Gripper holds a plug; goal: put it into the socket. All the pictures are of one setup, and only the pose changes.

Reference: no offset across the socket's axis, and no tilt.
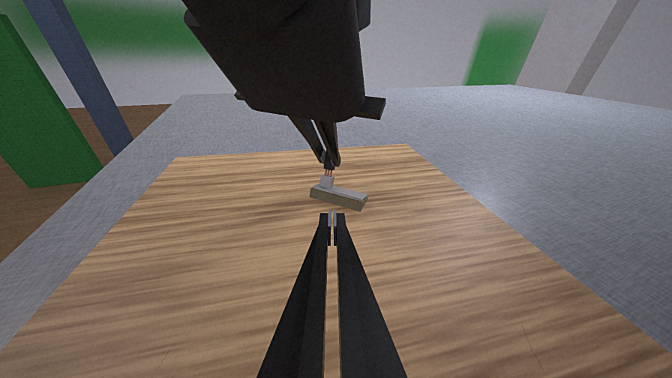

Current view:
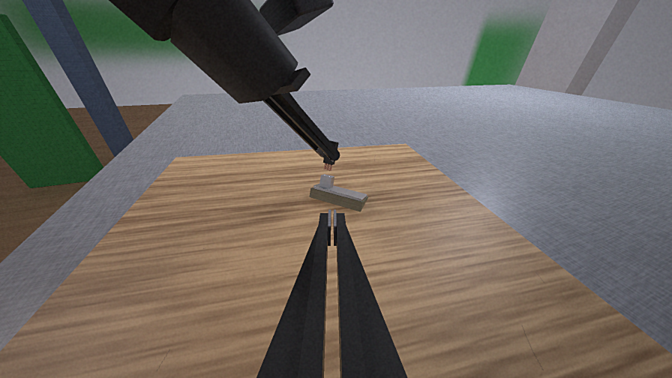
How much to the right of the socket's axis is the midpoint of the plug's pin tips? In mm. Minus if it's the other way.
-1.6
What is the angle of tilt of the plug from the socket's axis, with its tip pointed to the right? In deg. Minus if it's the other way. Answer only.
-2
